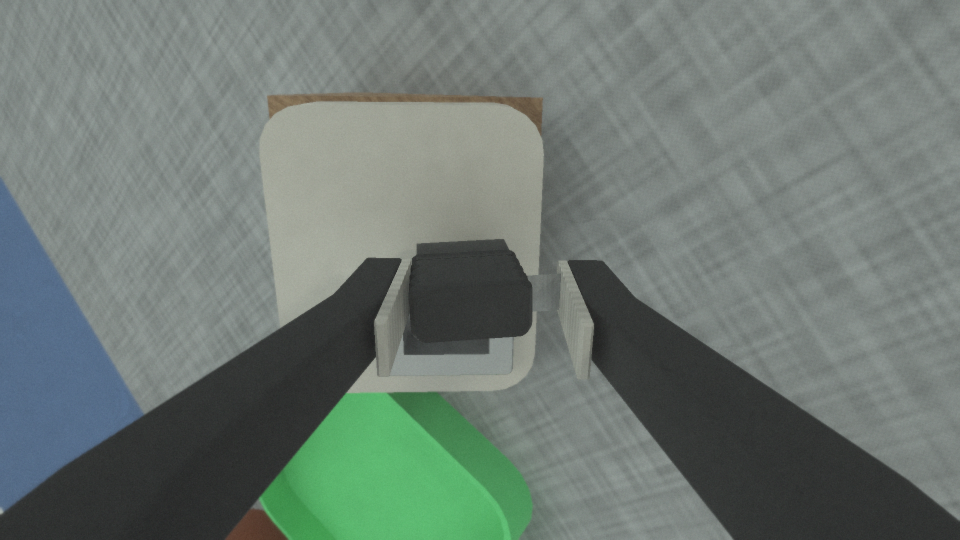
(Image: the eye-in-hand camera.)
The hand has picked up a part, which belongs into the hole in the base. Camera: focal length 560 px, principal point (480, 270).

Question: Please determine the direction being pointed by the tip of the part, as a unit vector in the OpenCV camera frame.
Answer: [-0.10, -0.32, 0.94]

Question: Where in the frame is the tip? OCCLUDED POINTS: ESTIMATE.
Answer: (461, 261)

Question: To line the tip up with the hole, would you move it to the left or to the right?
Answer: Left

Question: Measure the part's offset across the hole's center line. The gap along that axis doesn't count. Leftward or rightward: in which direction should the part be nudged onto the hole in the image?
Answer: Leftward

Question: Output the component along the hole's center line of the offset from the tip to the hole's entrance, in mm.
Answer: 2.7 mm

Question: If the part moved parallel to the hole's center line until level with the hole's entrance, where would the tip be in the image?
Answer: (460, 258)

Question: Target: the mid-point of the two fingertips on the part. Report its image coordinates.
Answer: (484, 281)

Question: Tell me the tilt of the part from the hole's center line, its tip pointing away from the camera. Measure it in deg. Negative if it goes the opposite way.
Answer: 0

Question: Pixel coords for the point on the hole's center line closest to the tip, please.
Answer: (446, 337)

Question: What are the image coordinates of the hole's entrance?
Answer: (446, 332)

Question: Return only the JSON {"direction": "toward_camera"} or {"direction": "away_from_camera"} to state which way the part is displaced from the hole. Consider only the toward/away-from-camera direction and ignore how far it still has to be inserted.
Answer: {"direction": "toward_camera"}

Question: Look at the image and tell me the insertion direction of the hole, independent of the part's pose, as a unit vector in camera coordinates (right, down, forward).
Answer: [-0.04, -0.33, 0.94]
